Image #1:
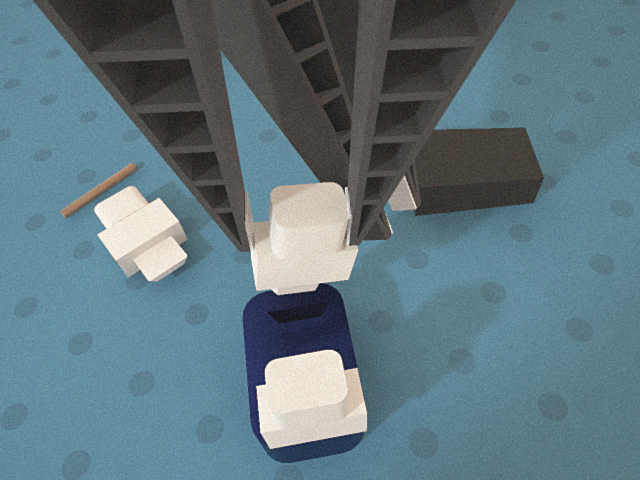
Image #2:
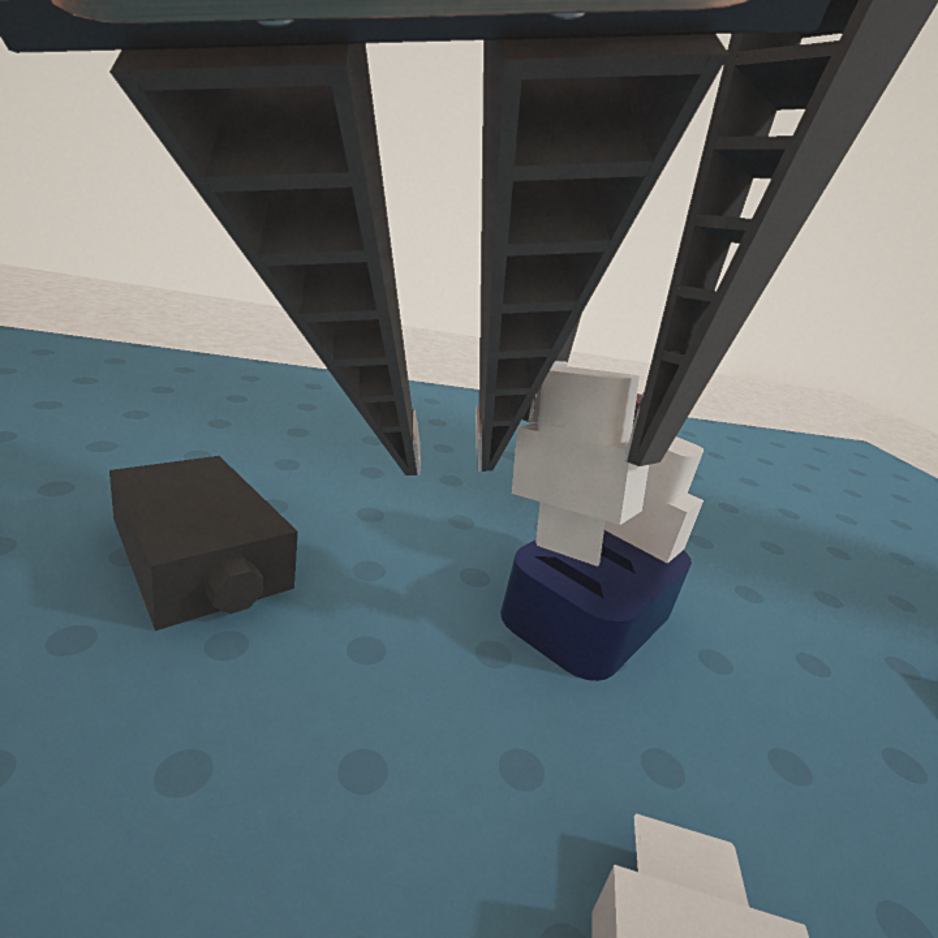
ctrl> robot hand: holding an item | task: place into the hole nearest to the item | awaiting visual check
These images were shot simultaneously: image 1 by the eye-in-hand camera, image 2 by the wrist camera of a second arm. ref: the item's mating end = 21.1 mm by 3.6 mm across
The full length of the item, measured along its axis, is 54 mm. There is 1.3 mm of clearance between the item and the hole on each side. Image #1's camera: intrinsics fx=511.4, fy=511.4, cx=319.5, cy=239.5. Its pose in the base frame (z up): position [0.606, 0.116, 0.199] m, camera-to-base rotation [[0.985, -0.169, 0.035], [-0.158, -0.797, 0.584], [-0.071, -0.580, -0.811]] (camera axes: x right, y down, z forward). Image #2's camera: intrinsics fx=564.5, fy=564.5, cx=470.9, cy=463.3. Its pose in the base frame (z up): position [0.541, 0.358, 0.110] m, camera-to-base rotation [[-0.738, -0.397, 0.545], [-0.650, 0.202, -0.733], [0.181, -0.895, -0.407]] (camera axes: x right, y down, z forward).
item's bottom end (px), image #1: [295, 289]
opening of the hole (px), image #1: [299, 313]
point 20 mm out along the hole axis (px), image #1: [293, 288]
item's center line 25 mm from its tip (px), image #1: [301, 254]
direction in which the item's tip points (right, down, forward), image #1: [-0.12, 0.57, 0.81]
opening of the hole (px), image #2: [572, 573]
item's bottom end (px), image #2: [569, 553]
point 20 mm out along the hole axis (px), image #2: [589, 518]
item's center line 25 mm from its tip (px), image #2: [578, 473]
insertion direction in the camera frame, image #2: [-0.18, 0.90, 0.41]
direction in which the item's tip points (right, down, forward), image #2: [-0.06, 0.96, 0.27]
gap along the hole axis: 9.5 mm
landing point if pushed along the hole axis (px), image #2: [561, 579]
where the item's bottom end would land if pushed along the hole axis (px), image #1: [298, 300]

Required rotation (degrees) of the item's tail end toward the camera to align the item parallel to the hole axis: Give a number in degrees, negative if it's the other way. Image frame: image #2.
6.5

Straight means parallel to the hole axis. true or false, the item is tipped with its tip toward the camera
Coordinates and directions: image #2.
true

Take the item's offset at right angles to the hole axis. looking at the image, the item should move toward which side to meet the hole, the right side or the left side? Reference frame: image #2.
the right side

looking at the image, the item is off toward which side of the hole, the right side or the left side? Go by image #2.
the left side

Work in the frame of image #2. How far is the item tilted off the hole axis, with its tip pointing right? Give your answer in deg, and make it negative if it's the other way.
9.1

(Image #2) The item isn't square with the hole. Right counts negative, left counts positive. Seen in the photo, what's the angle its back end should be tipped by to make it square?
-9.1°

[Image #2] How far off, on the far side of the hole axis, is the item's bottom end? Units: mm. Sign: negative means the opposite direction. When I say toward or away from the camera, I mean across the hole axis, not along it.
-5.4

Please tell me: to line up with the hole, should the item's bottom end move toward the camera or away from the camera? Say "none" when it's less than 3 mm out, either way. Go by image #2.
away

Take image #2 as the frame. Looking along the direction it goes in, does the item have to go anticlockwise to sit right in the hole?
No
